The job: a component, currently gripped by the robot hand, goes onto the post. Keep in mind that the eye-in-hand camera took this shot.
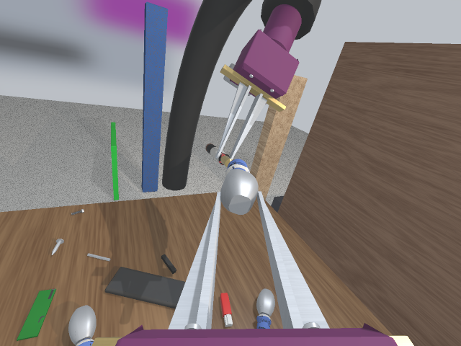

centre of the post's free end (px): (230, 164)
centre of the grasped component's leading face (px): (237, 168)
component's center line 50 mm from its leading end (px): (238, 191)
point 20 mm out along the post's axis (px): (235, 168)
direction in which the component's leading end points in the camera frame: [0.00, -0.40, 0.91]
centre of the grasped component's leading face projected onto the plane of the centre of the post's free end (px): (229, 162)
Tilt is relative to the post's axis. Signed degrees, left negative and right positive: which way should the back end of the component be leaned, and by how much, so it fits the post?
+17°
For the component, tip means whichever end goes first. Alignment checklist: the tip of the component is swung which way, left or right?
right
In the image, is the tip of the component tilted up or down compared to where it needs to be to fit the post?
up
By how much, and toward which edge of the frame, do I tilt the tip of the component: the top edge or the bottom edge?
8° toward the bottom edge
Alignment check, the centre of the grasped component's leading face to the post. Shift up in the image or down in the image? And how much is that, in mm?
down, 2 mm
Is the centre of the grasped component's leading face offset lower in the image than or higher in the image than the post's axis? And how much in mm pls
higher, 2 mm
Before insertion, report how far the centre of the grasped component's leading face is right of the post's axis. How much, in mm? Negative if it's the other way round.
-1
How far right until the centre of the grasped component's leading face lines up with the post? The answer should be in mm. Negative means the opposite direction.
1
